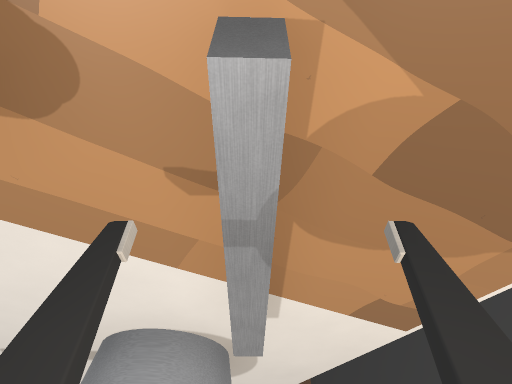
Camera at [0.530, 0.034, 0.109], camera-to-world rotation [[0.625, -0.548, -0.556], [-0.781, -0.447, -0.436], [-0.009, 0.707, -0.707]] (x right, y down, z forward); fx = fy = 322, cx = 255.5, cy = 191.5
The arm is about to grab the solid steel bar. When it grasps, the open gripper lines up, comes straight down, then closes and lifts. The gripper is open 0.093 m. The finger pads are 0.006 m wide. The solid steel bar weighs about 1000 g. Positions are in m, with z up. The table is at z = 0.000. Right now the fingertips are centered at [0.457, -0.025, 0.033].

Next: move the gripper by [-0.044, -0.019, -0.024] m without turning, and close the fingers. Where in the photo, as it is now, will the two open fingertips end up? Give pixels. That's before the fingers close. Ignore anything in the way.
[146, 244] and [323, 245]

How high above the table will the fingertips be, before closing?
0.009 m

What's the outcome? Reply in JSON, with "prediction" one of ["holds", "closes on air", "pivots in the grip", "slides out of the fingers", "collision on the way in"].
{"prediction": "holds"}
